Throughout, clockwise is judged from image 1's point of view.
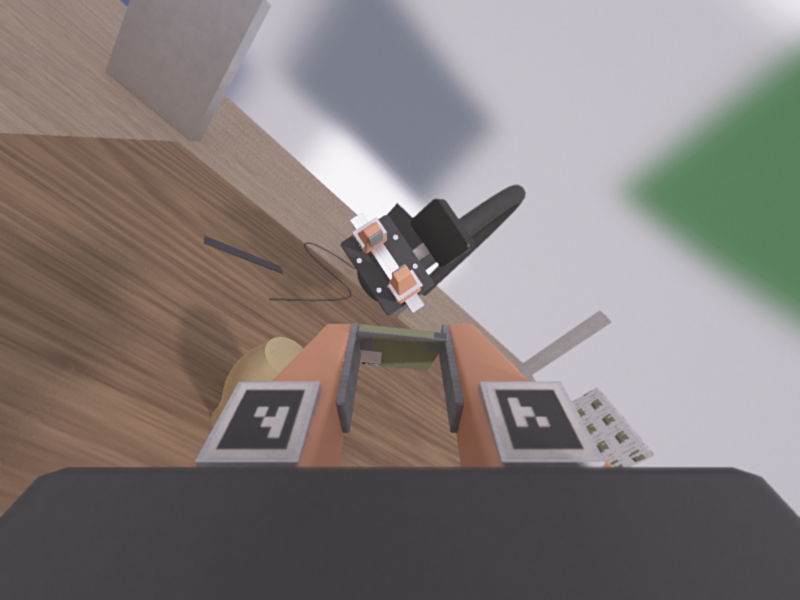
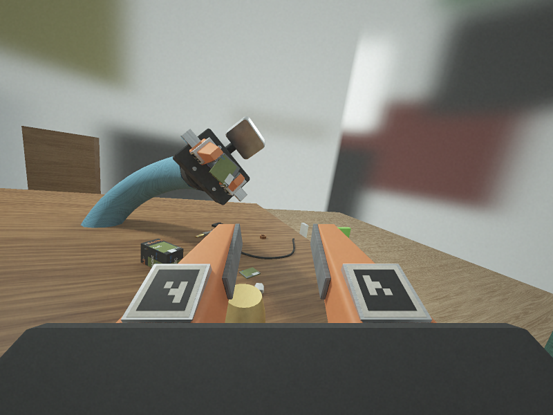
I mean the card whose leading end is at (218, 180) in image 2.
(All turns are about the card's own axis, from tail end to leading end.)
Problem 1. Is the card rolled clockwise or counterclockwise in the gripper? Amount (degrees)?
4 degrees clockwise
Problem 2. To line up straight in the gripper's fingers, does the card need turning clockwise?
No
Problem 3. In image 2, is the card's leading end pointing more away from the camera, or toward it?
Toward
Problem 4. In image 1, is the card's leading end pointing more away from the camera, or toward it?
Away
